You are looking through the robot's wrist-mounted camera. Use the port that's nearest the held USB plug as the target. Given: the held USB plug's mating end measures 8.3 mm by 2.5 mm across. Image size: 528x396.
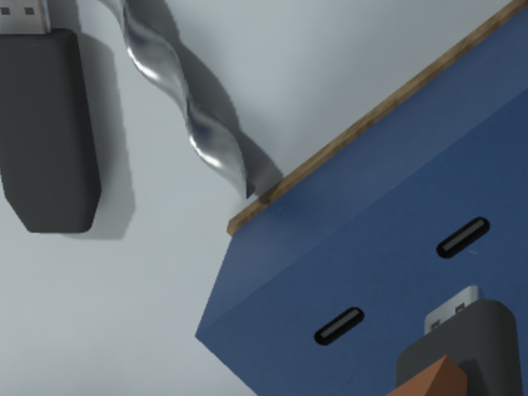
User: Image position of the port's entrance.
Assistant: (463, 238)
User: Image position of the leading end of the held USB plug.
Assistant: (454, 306)
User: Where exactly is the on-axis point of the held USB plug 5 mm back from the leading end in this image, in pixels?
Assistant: (455, 331)
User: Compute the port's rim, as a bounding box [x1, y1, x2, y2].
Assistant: [436, 216, 490, 259]
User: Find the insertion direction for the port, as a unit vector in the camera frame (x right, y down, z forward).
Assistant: [0.01, -0.53, 0.85]
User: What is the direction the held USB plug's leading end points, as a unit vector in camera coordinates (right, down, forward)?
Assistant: [-0.04, -0.59, 0.81]
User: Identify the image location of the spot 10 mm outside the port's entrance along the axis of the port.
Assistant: (460, 274)
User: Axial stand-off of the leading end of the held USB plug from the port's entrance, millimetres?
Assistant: 24.5 mm
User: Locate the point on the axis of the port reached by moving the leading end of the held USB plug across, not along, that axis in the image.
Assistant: (457, 333)
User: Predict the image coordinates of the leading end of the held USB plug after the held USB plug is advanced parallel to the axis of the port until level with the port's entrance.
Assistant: (460, 213)
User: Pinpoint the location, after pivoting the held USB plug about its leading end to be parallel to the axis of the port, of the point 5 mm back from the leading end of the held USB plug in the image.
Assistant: (452, 328)
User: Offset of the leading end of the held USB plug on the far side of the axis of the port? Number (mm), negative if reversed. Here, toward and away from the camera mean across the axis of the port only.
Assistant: -3.6
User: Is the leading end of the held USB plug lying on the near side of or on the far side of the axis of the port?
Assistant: Near side
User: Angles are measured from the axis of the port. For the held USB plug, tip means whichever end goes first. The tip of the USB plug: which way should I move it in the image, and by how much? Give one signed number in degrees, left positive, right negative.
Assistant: -3.3°
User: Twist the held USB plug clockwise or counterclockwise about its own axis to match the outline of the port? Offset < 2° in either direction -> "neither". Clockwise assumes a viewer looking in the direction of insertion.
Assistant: neither
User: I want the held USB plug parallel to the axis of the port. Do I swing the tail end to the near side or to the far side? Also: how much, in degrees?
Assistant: Near side, 3.9°
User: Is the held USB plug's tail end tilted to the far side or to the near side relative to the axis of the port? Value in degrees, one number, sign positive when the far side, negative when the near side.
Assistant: +3.9
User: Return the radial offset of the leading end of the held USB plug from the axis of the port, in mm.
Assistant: 3.7 mm
